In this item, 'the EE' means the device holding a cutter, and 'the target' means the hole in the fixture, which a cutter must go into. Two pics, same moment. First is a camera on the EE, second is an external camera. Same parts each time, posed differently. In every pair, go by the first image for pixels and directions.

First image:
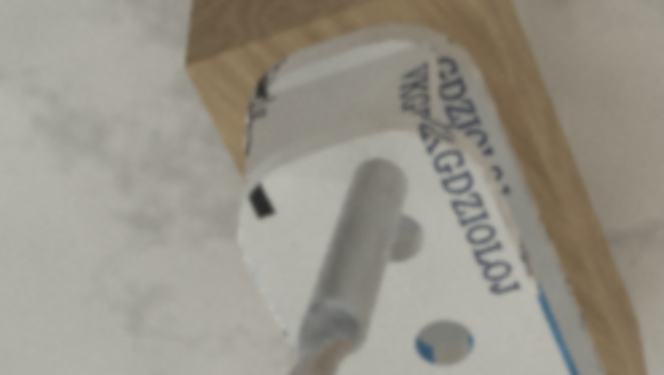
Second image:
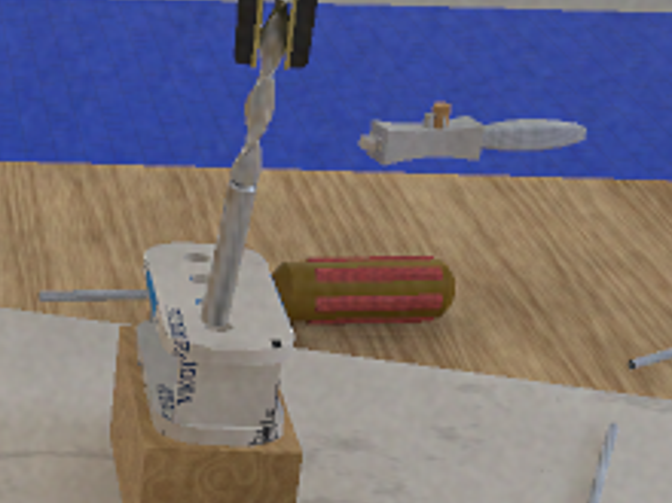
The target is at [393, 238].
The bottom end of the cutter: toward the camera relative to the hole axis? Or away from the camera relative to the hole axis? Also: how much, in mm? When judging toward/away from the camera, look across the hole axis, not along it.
10.5 mm toward

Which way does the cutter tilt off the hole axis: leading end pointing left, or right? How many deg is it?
7° right
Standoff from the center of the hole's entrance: 4.8 mm

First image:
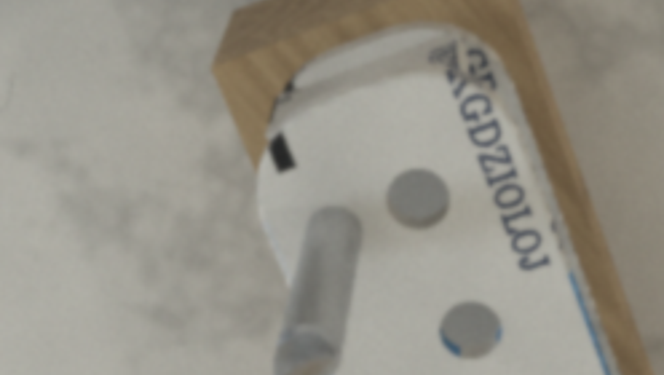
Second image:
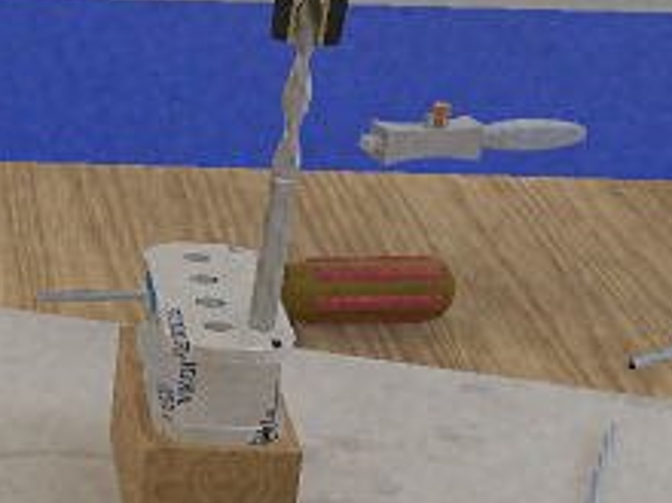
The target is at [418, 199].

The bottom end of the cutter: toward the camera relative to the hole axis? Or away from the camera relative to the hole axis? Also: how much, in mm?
4.2 mm away

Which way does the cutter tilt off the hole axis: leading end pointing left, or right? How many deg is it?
2° right
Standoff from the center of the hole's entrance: 0.2 mm

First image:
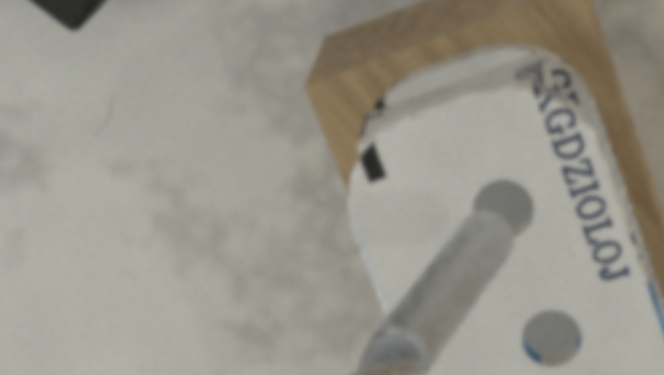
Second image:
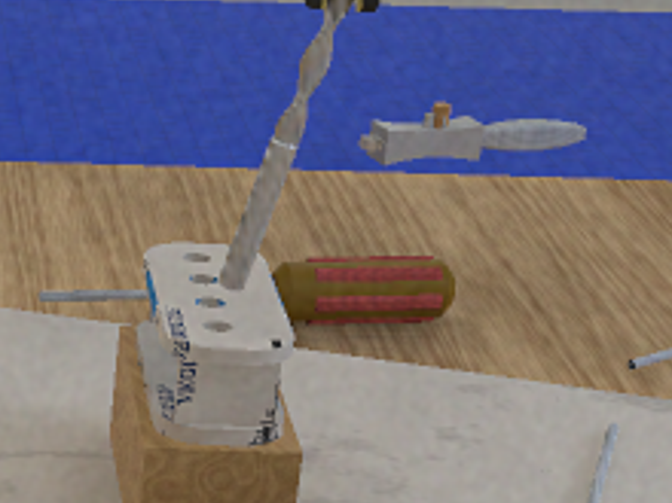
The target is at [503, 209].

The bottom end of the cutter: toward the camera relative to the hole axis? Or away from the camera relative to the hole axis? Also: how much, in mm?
0.2 mm away

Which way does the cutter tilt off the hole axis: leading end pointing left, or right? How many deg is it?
13° right
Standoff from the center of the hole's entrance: 9.4 mm

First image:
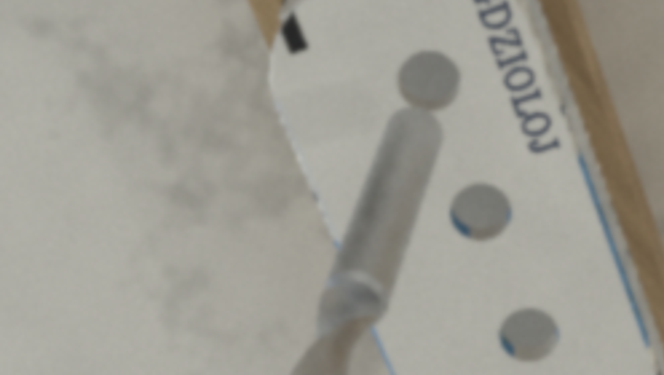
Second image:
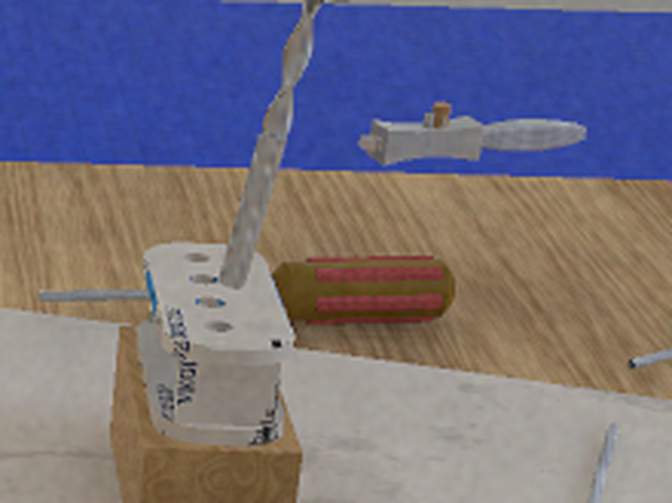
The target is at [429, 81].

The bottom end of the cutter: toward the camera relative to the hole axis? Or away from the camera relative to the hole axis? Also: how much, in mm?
2.4 mm away

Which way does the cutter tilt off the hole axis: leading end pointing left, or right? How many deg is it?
7° right
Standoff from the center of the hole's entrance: 8.9 mm
